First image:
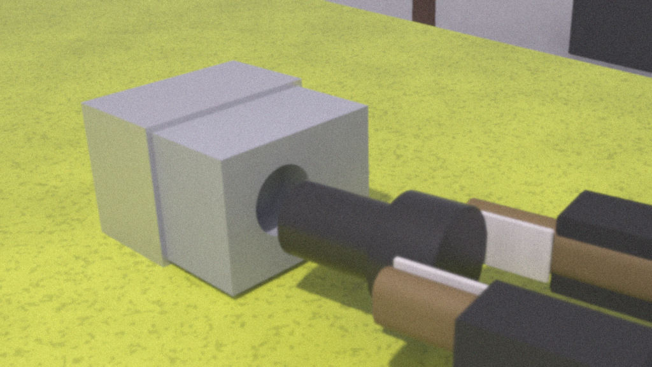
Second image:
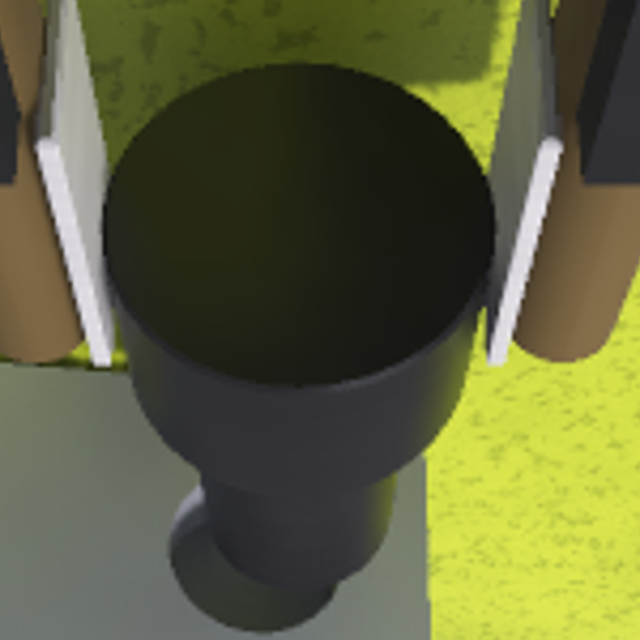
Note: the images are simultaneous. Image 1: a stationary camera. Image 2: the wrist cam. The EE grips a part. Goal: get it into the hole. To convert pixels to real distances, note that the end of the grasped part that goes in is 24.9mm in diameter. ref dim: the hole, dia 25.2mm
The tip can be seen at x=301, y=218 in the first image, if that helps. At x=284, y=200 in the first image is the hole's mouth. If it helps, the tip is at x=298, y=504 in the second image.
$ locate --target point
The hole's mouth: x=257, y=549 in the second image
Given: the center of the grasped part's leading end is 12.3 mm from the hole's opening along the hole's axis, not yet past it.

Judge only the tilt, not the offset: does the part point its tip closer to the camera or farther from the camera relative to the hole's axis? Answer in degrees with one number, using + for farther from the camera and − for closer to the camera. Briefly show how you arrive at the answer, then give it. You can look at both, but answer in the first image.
If it were straight, the part would be seen about 49° from end-on
It's seen about 56° from end-on
Its back end leans 56 - 49 = 7° farther from the camera, so its tip points closer to the camera
So: -7
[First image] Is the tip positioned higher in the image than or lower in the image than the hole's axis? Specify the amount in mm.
3.2 mm lower
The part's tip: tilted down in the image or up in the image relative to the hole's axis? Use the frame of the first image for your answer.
down
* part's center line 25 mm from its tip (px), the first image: x=365, y=238
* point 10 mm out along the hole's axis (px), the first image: x=304, y=208
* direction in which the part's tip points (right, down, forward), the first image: [-0.81, -0.22, 0.54]
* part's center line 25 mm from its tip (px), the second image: x=298, y=404
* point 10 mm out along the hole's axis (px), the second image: x=267, y=518
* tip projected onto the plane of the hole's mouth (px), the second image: x=284, y=543
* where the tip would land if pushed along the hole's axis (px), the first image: x=275, y=207
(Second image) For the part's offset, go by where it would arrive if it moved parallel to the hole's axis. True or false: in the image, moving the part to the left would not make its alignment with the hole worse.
True
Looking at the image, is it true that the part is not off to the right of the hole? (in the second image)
No
